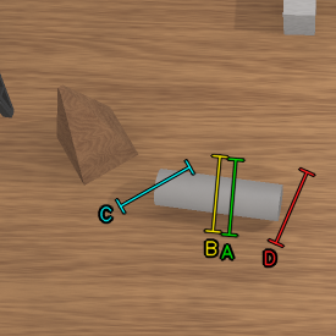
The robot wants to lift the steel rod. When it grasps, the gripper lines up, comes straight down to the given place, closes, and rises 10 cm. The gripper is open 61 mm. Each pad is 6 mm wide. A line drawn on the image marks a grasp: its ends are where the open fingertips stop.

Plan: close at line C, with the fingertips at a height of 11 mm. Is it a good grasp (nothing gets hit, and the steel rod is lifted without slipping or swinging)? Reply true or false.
false
